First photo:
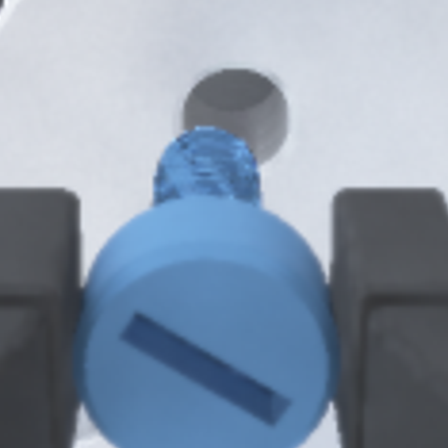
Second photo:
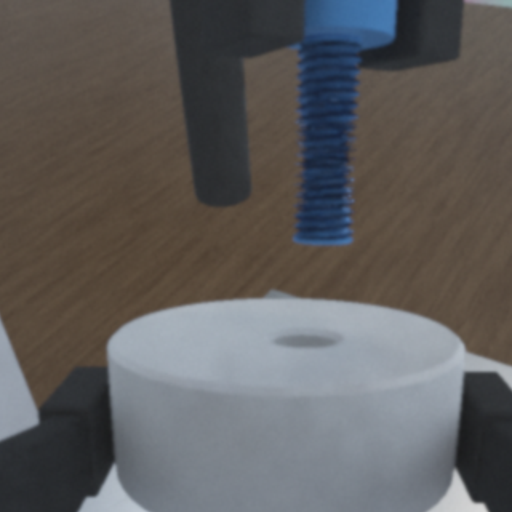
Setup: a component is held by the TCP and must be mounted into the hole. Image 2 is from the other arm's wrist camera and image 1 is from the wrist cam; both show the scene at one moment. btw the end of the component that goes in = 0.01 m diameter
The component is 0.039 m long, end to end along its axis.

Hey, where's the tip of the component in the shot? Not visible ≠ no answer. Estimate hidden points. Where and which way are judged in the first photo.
(207, 175)
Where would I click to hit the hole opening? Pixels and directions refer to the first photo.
(236, 123)
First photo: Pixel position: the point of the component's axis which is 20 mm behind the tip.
(206, 260)
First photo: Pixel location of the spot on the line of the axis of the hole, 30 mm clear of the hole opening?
(243, 236)
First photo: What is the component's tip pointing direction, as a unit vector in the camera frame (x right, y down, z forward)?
[0.01, -0.35, 0.94]
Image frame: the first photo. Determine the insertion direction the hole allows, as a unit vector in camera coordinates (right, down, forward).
[0.00, -0.35, 0.94]
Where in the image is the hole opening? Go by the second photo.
(304, 337)
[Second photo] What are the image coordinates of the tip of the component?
(322, 241)
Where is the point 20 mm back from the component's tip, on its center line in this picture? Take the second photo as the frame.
(327, 110)
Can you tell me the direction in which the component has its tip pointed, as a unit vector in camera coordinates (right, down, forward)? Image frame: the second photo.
[-0.01, 0.96, 0.28]
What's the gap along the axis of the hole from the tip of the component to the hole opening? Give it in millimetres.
15.8 mm
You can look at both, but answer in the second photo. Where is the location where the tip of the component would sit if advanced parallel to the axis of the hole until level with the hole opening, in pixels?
(320, 335)
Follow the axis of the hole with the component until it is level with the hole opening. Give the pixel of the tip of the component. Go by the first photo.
(206, 121)
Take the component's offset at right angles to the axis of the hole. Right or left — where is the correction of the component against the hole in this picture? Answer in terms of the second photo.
Left
